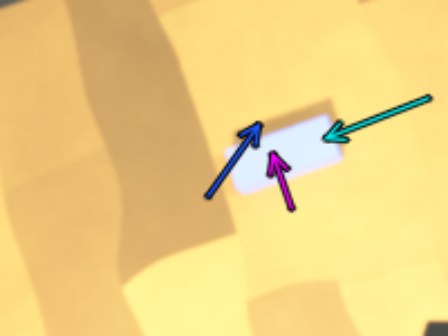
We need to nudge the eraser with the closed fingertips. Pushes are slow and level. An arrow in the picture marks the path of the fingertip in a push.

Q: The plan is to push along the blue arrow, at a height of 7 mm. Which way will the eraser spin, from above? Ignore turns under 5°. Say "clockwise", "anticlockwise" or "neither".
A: clockwise
